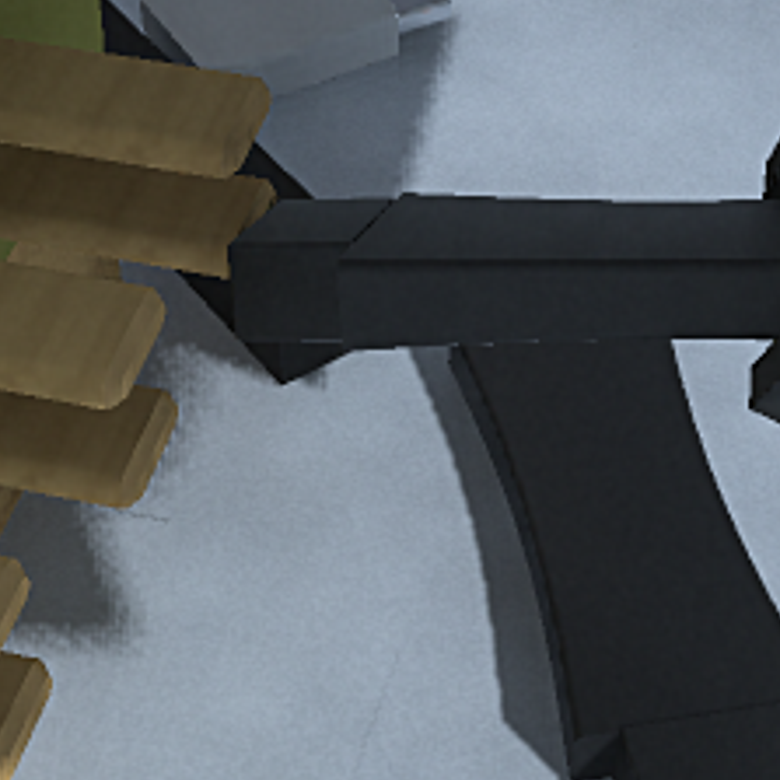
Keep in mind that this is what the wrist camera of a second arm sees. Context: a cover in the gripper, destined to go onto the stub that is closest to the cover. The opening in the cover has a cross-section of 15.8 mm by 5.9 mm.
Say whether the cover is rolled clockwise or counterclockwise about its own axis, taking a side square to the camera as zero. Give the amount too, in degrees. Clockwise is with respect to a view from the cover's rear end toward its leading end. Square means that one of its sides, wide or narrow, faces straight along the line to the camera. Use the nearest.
16 degrees counterclockwise
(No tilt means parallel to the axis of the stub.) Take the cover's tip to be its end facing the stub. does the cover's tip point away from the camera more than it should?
yes
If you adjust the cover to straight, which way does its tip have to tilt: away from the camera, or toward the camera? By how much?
Toward the camera, 3 degrees
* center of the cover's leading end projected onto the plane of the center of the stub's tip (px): (249, 266)
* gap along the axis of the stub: 1.1 mm
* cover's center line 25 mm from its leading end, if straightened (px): (472, 305)
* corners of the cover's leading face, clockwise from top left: (225, 244), (281, 197), (289, 289), (235, 343)
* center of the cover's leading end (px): (259, 268)
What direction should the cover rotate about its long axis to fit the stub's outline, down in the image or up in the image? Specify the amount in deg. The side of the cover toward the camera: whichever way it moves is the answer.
25 degrees down
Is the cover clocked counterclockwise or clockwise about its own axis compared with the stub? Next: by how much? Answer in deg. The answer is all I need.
25 degrees clockwise
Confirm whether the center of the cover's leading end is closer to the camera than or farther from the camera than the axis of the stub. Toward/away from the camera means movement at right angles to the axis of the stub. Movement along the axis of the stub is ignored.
closer
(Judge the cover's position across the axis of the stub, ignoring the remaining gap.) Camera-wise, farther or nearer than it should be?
Nearer
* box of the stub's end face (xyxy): [244, 194, 277, 268]
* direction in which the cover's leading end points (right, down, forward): [-0.97, -0.02, 0.25]
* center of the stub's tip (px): (261, 230)
